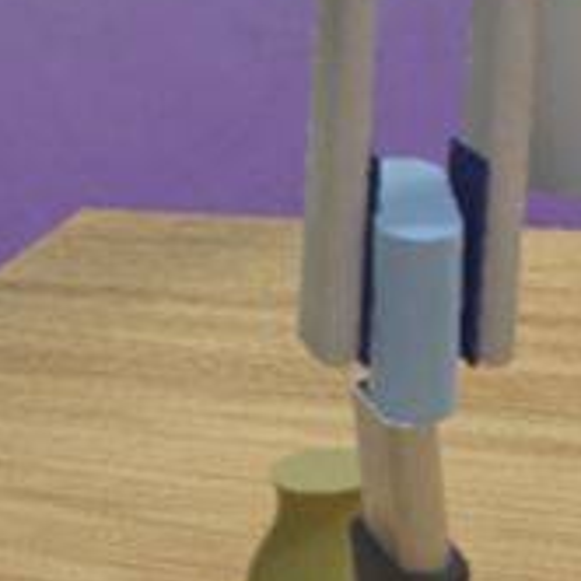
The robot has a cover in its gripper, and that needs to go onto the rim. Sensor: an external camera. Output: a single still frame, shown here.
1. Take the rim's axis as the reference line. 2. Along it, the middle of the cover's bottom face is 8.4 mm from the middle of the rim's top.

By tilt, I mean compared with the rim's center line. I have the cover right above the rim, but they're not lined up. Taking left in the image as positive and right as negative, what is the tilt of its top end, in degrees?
-6°
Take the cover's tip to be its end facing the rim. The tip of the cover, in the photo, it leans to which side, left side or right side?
left
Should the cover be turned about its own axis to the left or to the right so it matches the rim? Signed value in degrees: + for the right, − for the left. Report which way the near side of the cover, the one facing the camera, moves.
10
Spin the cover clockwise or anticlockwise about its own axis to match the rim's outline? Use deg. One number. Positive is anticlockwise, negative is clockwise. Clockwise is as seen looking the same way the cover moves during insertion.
10
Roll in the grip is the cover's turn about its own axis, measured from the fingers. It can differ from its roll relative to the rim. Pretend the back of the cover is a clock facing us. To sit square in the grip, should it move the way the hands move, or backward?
It should move backward, 9°.
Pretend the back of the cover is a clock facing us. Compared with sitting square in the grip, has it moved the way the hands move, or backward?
It has moved the way the hands move, 9°.
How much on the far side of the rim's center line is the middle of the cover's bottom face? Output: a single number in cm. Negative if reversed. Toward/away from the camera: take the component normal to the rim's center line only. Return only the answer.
-1.4
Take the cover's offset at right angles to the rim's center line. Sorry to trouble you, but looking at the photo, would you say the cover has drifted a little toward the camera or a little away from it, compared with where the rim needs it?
toward
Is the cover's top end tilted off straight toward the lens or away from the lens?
Toward the lens, 8 degrees.
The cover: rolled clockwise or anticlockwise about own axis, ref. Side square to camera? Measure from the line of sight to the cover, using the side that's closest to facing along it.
Anticlockwise
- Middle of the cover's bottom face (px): (407, 379)
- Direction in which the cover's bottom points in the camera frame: [0.05, 0.95, 0.31]
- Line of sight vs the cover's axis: 62°
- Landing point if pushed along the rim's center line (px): (412, 429)
